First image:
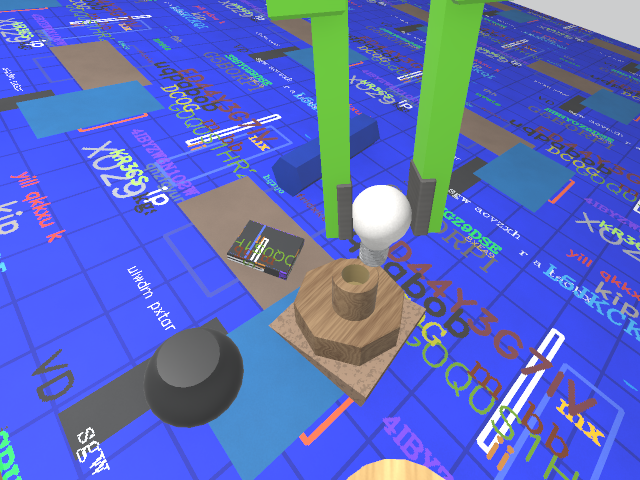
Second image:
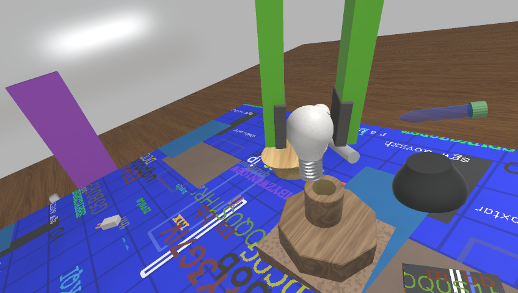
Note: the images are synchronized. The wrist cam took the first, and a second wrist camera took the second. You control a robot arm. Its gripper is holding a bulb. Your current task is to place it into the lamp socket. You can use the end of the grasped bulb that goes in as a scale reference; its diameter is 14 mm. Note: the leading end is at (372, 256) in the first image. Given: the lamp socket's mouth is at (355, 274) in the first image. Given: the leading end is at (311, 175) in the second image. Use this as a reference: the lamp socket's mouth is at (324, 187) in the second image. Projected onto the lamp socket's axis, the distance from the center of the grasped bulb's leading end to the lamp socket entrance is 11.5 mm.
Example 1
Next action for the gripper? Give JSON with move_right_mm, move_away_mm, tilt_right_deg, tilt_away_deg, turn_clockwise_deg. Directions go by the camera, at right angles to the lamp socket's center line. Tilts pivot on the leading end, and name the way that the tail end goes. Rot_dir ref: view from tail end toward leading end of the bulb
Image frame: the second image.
{"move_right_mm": 7.8, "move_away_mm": 2.5, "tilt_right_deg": 2, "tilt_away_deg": -9, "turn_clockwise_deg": 0}
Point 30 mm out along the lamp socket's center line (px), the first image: (358, 229)
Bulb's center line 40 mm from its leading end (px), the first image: (383, 198)
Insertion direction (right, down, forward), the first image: [0.03, 0.75, 0.66]
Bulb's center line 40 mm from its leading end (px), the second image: (308, 111)
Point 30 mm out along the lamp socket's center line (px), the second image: (325, 148)
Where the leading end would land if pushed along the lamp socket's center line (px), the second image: (311, 189)
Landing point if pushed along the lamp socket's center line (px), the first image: (370, 272)

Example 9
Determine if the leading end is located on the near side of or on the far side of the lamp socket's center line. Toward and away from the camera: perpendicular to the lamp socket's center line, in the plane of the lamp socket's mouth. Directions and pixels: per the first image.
Far side

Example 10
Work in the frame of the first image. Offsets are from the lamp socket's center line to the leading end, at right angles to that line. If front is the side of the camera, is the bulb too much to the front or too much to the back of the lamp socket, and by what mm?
Too much to the back, 3 mm.

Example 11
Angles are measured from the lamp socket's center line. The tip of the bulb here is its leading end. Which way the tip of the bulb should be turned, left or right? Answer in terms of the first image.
It should be turned to the right.

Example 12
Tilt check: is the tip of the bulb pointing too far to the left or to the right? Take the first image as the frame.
left

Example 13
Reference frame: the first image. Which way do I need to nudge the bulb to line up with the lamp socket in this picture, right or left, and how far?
Left, 8 mm

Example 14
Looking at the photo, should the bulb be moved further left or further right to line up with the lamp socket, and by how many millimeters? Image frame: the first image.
Further left, 8 mm
